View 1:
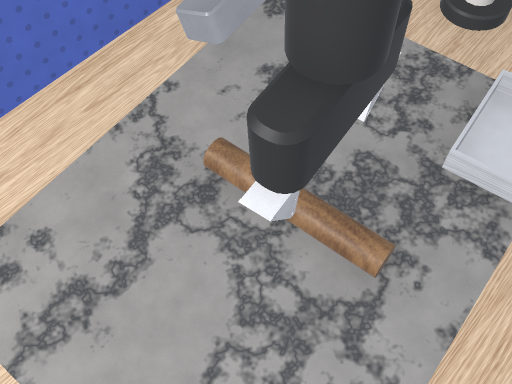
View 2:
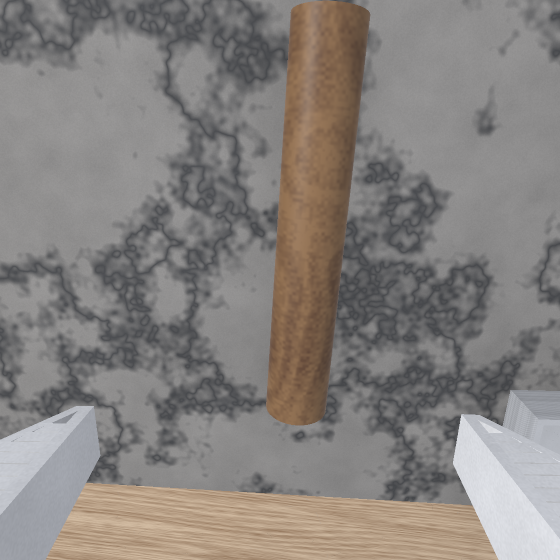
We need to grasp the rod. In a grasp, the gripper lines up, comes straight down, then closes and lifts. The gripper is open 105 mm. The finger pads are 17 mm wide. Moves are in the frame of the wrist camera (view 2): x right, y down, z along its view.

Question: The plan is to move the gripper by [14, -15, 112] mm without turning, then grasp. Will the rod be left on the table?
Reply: Yes

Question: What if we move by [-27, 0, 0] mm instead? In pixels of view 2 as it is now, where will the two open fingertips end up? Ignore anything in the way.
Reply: [3, 431] and [362, 439]

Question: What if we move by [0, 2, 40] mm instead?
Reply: [142, 399] and [413, 405]

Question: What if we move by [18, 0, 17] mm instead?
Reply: [174, 413] and [490, 420]

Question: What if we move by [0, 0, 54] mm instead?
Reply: [153, 385] and [402, 390]

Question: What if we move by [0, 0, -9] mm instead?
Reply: [81, 445] and [471, 454]
